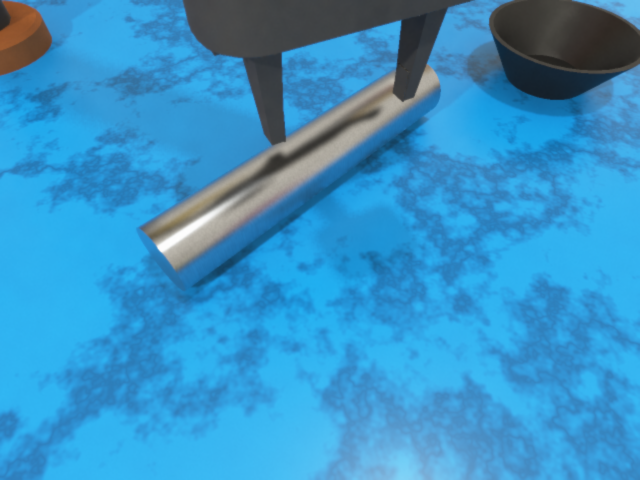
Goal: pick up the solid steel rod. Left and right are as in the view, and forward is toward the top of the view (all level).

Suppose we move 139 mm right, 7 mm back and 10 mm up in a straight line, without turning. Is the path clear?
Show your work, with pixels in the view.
Path of the gripper's tip: (342, 116) to (614, 110)
Height above the table: 43 mm to 53 mm
Nothing is in the way.
Answer: Yes
